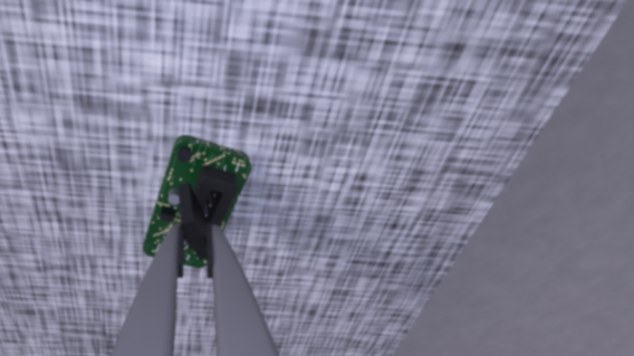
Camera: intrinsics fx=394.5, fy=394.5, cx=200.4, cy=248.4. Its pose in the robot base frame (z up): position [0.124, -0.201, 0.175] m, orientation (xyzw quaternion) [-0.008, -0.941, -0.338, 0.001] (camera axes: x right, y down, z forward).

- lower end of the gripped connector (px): (191, 200)
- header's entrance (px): (209, 209)
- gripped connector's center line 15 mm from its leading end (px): (194, 222)
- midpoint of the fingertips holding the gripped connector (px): (195, 231)
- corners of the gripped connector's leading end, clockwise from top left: (177, 185), (188, 181), (205, 214), (194, 217)
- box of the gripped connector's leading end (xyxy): [177, 181, 205, 217]
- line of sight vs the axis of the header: 34°
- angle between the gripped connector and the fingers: 8°
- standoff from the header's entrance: 2 mm
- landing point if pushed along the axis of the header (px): (191, 197)
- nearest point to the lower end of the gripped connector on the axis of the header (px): (209, 212)
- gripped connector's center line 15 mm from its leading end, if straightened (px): (191, 219)
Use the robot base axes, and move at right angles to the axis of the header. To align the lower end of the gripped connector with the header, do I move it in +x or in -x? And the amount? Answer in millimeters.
8 mm -x
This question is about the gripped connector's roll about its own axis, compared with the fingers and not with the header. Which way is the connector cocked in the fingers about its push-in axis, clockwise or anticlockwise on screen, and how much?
anticlockwise, 21°
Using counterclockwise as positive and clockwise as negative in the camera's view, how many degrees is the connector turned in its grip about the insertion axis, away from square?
+21°
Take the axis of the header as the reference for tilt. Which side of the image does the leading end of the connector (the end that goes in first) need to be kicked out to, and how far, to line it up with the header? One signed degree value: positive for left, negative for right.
-5°
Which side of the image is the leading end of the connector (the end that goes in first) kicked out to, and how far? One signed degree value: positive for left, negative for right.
5°
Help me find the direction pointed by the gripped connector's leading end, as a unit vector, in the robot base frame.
[0.08, -0.12, -0.99]
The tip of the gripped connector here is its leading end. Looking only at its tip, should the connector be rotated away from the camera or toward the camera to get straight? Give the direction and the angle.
Away from the camera, 7°
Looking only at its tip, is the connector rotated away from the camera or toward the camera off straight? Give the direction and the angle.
Toward the camera, 7°
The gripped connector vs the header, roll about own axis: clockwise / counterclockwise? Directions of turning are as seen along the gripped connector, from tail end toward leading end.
counterclockwise
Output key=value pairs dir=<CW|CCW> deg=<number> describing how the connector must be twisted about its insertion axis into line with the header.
dir=CW deg=39
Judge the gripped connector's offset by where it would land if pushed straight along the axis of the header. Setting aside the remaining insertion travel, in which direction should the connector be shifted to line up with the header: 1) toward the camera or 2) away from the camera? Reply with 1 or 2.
2
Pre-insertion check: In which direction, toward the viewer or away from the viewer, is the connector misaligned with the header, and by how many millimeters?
Toward the viewer, 7 mm
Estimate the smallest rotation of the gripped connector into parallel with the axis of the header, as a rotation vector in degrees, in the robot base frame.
[7, 5, 0]
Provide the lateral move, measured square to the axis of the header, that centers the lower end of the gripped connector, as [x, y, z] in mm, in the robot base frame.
[-8.1, 6.9, 0.0]
